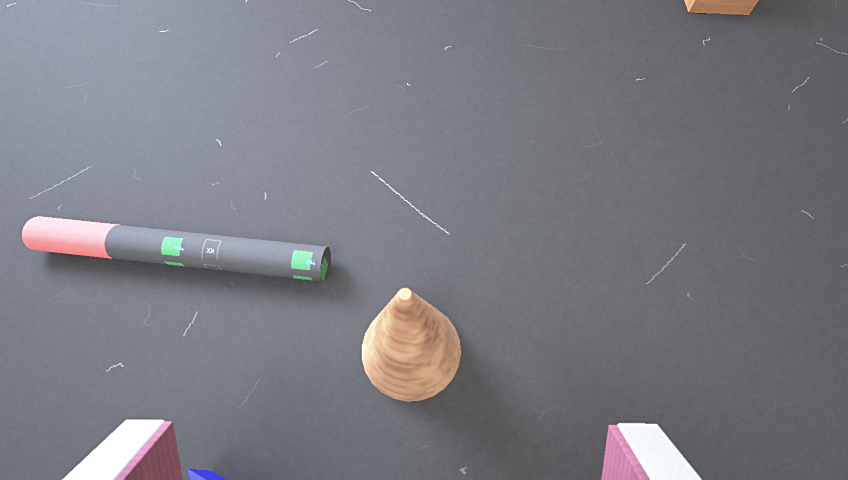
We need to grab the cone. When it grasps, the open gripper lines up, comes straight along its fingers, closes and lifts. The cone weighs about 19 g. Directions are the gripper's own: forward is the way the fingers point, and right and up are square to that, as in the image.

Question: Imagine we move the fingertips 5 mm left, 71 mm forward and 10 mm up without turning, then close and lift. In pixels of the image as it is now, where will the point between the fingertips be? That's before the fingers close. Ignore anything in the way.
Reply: (392, 303)

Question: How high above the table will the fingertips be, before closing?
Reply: 25 mm

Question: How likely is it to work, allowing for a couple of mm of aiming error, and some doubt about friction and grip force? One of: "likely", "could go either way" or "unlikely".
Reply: likely

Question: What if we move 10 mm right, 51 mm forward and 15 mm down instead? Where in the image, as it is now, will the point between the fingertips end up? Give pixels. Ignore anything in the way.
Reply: (431, 388)

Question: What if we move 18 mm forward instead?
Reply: (396, 412)

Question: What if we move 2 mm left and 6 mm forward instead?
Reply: (386, 441)

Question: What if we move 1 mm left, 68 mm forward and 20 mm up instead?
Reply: (403, 282)
